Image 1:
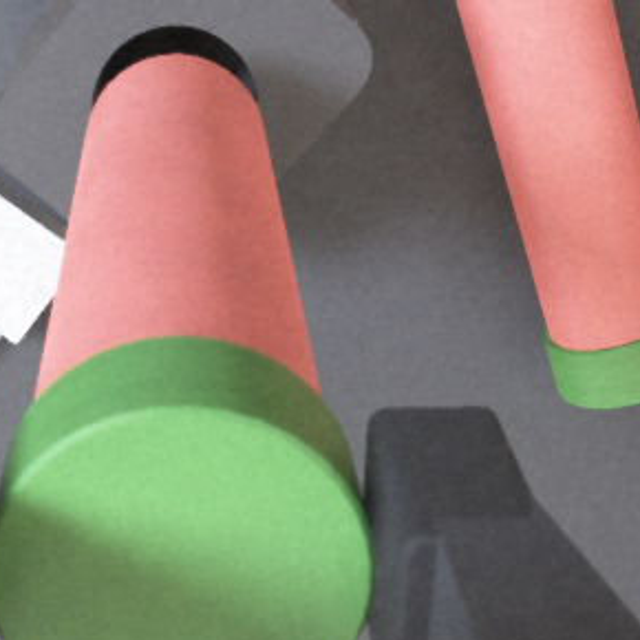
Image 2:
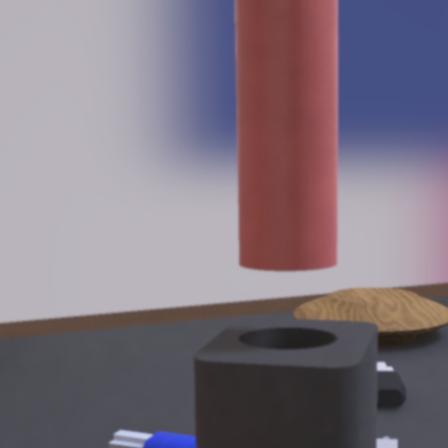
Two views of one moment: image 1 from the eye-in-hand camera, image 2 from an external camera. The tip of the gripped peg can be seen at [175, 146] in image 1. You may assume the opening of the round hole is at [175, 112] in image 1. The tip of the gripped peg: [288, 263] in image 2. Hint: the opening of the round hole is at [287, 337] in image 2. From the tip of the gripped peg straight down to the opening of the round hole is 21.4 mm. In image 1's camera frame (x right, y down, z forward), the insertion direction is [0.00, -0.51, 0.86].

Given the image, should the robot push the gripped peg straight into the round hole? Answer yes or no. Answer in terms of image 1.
Yes. It's lined up and straight, so slide it straight in.
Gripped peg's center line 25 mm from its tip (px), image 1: [176, 196]
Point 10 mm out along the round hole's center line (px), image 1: [175, 128]
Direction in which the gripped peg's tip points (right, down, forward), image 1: [0.00, -0.51, 0.86]
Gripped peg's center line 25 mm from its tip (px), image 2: [287, 174]
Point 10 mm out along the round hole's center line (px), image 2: [287, 303]
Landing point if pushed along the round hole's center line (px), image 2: [288, 338]
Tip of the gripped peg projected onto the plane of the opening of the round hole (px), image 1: [175, 111]
